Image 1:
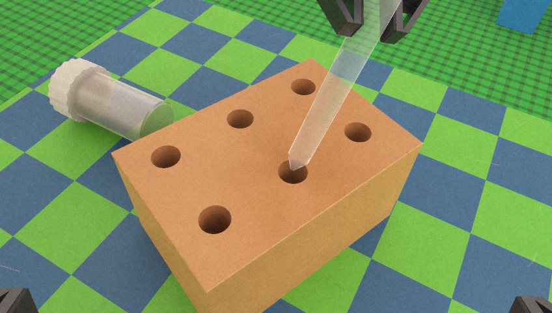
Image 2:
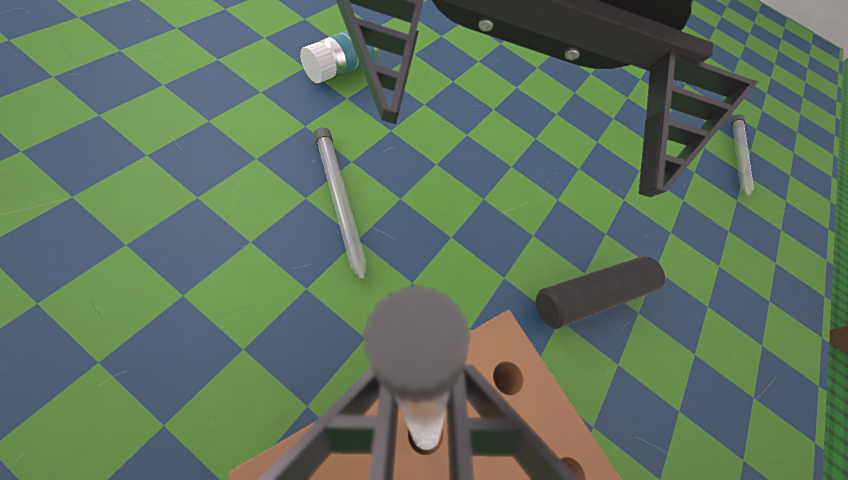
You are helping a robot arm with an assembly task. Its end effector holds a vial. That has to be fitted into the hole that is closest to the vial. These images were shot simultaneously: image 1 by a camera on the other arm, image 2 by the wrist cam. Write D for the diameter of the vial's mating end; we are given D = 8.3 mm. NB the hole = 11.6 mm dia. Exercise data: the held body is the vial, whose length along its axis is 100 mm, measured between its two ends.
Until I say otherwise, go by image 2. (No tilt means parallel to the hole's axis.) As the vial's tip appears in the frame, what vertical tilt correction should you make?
Tip tilted up
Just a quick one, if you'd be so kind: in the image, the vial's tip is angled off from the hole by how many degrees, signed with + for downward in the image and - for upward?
+2.9°
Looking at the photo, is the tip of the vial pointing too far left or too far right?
It's pointing too far right.
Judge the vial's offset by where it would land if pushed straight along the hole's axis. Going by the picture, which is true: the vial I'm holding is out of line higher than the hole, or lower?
lower
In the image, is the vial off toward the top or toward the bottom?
Bottom
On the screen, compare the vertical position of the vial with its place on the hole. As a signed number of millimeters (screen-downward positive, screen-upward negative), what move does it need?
-0.6 mm
